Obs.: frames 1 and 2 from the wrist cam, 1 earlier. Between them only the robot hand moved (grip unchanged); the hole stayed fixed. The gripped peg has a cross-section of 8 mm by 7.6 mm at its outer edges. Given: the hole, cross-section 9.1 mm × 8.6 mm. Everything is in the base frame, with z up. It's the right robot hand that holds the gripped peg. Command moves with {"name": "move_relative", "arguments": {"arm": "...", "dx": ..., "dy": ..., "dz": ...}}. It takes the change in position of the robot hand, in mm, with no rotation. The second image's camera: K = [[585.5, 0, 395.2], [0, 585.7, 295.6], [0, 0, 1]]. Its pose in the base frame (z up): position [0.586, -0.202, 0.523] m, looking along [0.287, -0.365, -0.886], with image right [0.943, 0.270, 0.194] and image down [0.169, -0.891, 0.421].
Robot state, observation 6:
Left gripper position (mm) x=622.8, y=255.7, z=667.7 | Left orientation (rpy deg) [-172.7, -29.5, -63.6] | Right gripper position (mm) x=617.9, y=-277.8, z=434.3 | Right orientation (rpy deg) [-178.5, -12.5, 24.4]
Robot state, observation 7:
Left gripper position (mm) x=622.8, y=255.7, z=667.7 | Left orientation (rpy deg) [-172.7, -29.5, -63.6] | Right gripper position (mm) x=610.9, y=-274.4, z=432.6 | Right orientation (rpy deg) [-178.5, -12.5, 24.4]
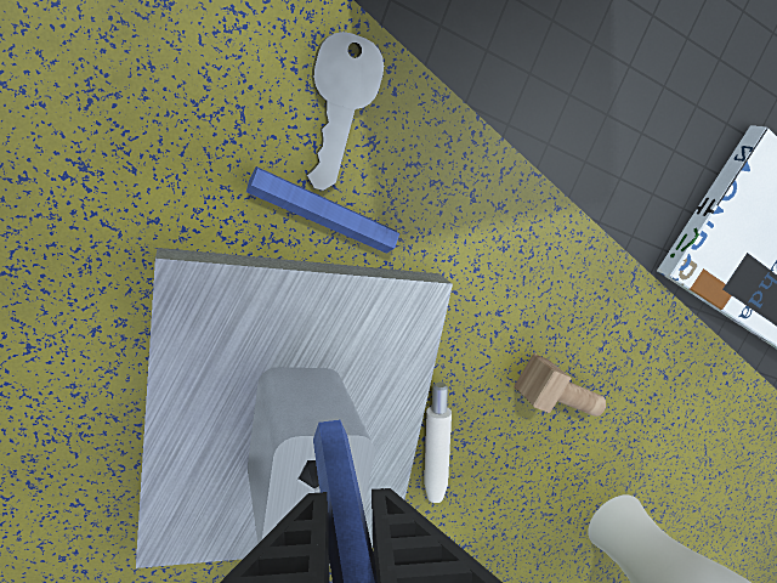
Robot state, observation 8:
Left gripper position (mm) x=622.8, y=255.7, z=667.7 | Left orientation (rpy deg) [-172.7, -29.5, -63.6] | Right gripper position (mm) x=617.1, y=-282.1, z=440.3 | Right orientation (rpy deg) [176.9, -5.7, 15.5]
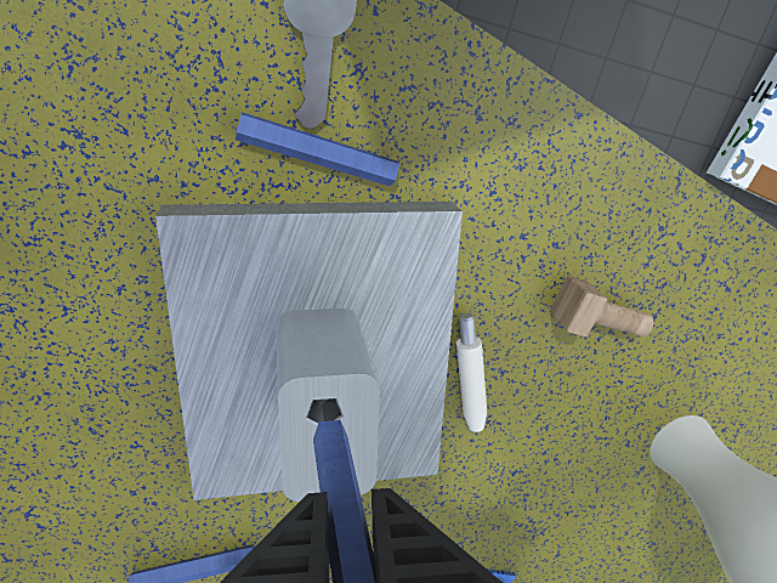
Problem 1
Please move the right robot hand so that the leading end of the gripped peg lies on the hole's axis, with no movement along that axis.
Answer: {"name": "move_relative", "arguments": {"arm": "right", "dx": 1.9, "dy": -7.0, "dz": 0.0}}
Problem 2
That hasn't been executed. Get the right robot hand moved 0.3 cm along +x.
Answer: {"name": "move_relative", "arguments": {"arm": "right", "dx": 3.0, "dy": 0.0, "dz": 0.0}}
